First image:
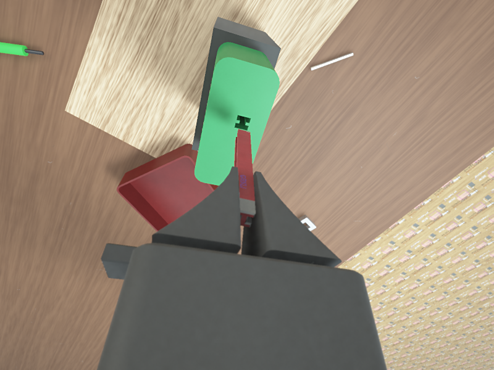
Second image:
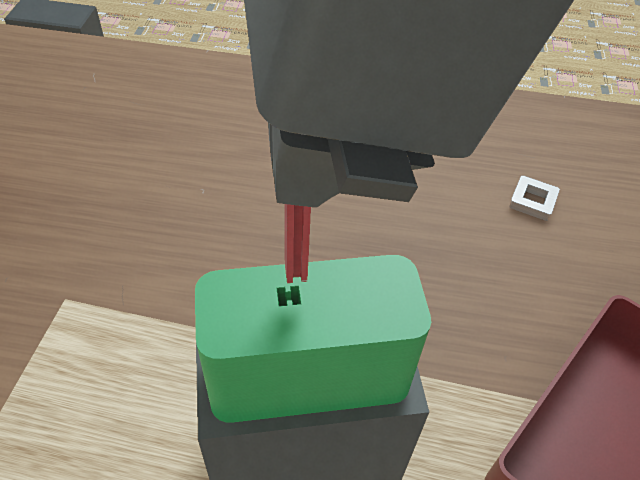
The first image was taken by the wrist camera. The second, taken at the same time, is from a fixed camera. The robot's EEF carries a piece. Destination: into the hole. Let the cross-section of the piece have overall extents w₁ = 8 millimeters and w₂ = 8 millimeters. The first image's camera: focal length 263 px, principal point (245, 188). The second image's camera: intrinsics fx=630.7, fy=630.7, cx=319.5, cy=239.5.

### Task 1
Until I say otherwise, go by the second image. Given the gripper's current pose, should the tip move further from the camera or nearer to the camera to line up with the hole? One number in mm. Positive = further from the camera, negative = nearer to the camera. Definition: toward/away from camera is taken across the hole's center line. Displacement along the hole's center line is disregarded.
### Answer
-0.5
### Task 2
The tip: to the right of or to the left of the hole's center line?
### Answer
Right
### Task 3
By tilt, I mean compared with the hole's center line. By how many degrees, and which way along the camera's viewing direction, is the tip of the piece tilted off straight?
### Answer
3° away from the camera
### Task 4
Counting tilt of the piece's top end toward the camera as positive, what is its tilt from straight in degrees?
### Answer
3°
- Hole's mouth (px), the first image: (242, 123)
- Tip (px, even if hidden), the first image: (242, 135)
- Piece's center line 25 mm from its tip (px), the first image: (242, 154)
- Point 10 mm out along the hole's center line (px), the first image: (243, 129)
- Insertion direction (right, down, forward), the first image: [-0.06, -0.60, 0.80]
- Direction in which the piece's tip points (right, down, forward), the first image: [-0.01, -0.59, 0.81]
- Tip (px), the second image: (296, 274)
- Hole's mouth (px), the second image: (288, 295)
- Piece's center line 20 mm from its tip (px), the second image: (296, 244)
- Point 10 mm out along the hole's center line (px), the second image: (288, 281)
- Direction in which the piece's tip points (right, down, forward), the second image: [-0.04, 0.60, 0.80]
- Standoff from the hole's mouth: 13.8 mm
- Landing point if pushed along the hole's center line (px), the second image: (295, 294)
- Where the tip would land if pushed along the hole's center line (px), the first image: (241, 126)
